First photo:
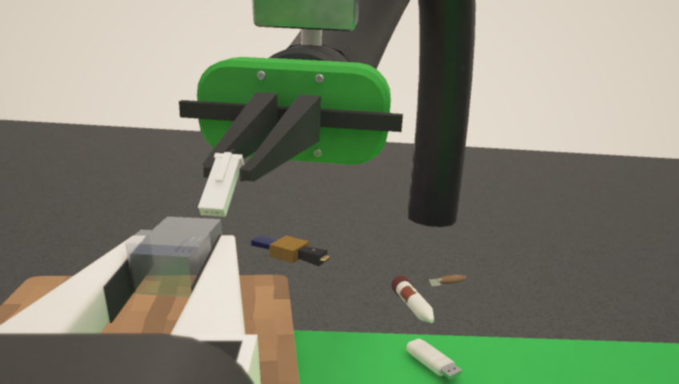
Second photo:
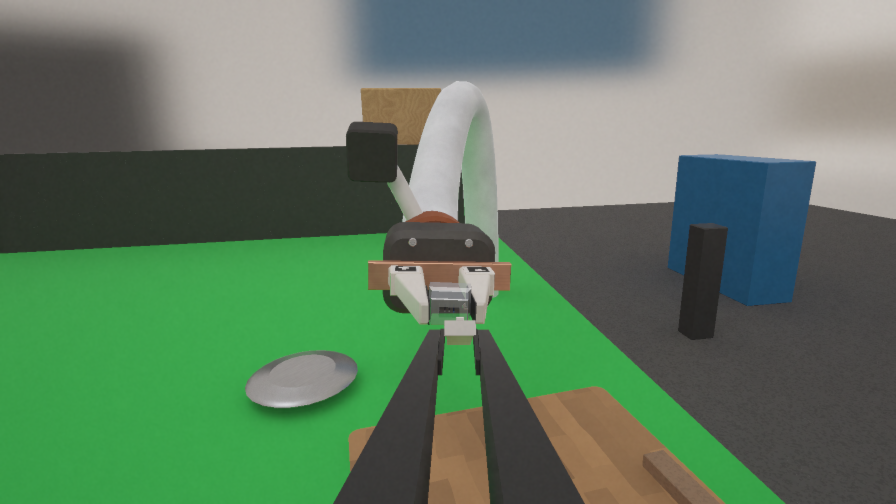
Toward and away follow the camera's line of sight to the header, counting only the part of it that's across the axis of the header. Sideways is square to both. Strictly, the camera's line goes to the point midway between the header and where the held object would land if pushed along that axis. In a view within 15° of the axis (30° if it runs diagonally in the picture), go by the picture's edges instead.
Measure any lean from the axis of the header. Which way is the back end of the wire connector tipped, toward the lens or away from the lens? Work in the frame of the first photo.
Toward the lens
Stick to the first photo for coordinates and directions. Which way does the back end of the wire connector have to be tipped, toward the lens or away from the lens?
Away from the lens
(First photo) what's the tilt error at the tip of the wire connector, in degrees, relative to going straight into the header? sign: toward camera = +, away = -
-23°
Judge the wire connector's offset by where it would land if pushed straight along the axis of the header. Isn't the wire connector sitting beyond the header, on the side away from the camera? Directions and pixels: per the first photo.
Yes
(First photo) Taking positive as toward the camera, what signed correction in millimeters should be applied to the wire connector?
+4.7 mm
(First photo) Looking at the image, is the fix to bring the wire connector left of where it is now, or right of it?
The fix is to bring it right.
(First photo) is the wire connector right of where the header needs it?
no
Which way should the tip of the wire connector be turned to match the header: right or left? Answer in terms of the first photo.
Left
